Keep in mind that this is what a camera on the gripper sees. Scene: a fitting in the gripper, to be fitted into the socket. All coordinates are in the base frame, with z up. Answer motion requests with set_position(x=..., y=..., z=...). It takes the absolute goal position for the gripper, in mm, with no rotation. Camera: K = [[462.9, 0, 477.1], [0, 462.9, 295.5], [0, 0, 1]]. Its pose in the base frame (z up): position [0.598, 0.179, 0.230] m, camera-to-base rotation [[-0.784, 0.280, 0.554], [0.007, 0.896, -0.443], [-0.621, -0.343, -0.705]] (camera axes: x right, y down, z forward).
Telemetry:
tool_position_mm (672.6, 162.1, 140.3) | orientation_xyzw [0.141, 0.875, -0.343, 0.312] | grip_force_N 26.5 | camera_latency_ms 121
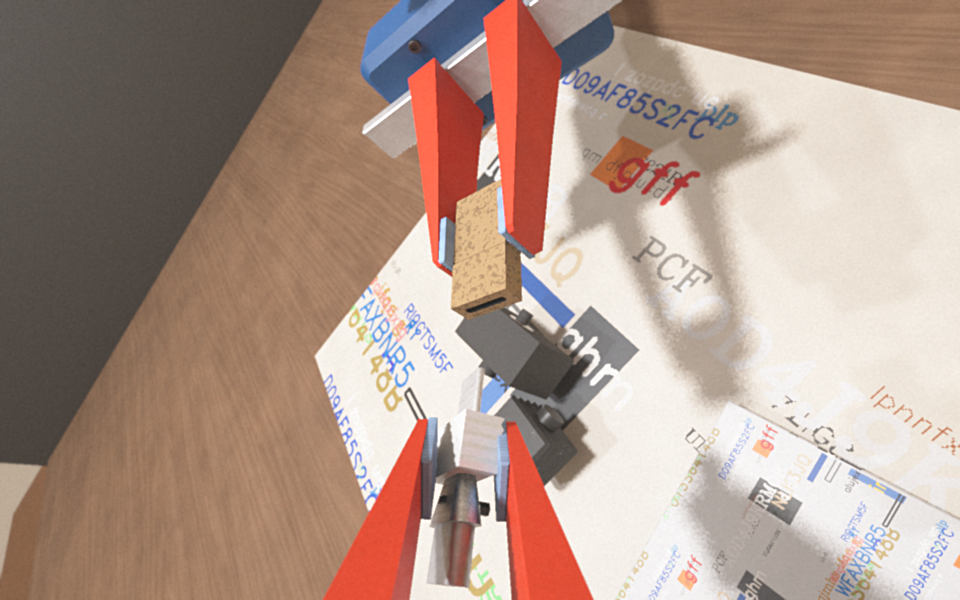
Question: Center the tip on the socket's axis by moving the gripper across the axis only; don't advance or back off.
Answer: set_position(x=666.5, y=161.7, z=143.3)
